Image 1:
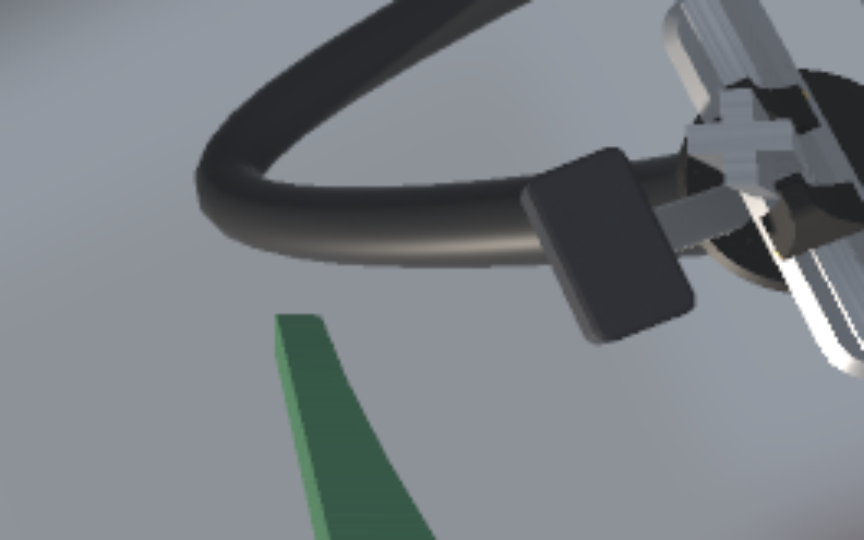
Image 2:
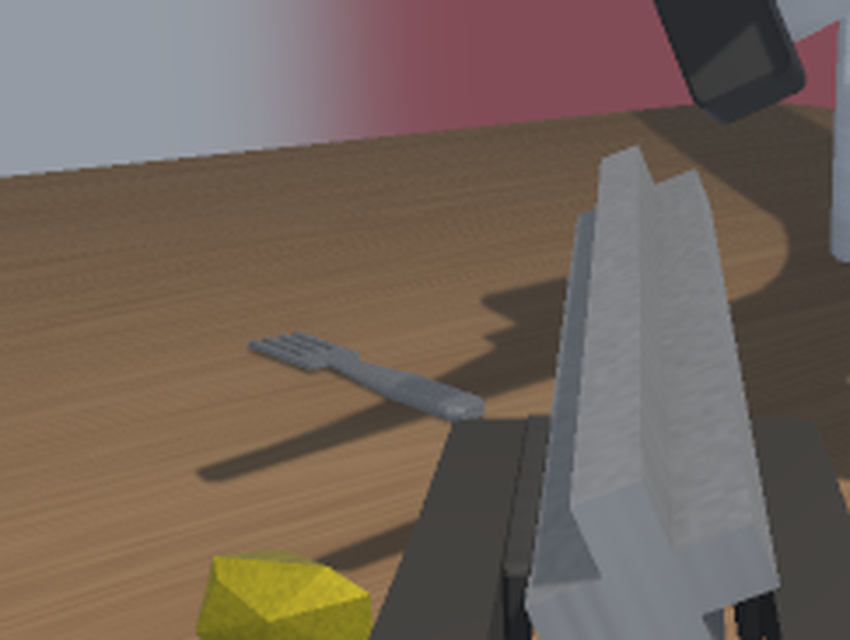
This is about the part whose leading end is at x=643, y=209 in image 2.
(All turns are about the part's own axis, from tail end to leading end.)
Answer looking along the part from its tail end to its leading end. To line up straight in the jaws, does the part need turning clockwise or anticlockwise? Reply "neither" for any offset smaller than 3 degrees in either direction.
Clockwise
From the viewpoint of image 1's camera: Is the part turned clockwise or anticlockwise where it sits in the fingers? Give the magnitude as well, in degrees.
22 degrees clockwise
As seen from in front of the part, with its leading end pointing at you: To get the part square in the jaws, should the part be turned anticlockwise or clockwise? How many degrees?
22 degrees anticlockwise
